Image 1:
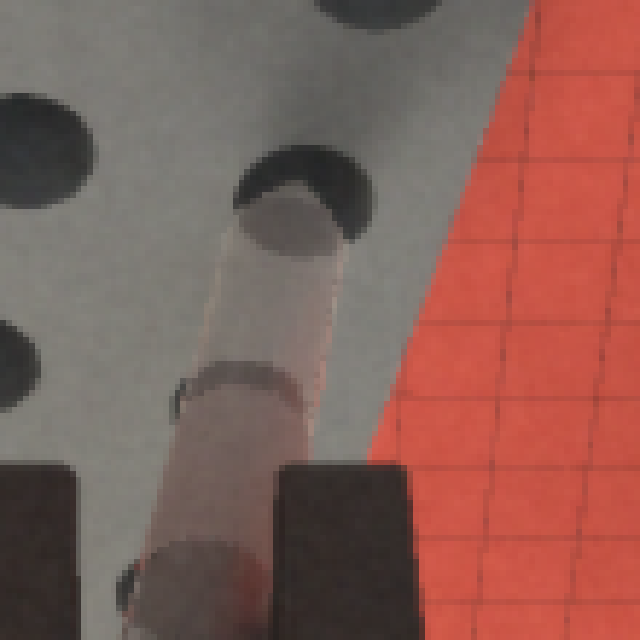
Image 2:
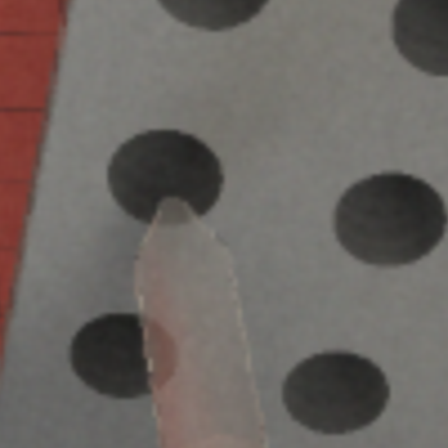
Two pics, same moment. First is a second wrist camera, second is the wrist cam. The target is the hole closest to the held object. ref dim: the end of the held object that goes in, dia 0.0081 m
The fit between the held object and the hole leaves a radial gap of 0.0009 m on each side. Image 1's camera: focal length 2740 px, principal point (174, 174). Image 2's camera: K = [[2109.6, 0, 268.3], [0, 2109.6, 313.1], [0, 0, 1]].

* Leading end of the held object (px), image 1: (297, 194)
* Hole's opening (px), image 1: (304, 202)
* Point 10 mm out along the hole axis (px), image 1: (309, 294)
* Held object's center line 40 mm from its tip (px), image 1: (220, 542)
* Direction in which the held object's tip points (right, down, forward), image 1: [0.15, -0.48, 0.86]
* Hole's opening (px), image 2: (165, 178)
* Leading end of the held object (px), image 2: (172, 205)
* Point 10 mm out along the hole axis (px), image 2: (160, 246)
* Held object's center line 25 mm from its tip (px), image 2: (209, 421)
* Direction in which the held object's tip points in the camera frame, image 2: [-0.15, -0.70, 0.70]
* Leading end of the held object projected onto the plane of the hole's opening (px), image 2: (172, 196)
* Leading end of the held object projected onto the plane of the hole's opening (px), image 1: (296, 182)
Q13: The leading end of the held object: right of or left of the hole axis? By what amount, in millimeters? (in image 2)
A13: Right, 0.7 mm
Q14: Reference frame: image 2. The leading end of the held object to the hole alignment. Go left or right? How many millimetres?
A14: Left, 0.7 mm
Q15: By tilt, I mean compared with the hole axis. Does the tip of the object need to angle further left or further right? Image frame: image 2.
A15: Further right
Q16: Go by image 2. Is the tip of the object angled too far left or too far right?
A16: Too far left
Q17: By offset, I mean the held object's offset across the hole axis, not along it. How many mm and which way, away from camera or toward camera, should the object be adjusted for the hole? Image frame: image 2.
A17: 1.8 mm toward the camera.
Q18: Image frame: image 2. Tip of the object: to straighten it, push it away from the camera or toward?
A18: Away
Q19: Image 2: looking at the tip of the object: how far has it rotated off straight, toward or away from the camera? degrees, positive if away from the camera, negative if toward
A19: -7°
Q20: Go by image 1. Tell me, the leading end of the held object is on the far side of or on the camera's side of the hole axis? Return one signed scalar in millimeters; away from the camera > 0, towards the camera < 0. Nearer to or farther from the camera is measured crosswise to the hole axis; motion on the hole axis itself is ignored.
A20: -1.8
